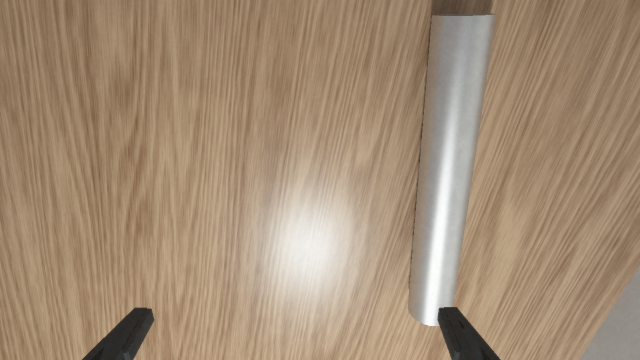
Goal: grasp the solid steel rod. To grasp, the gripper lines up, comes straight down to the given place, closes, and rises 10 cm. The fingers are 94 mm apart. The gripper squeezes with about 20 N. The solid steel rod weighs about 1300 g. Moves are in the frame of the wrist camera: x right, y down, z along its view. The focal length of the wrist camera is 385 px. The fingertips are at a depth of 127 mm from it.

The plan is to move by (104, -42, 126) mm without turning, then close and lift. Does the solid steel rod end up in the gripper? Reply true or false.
true

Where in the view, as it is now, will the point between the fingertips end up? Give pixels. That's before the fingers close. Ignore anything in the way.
(465, 183)

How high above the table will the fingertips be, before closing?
10 mm
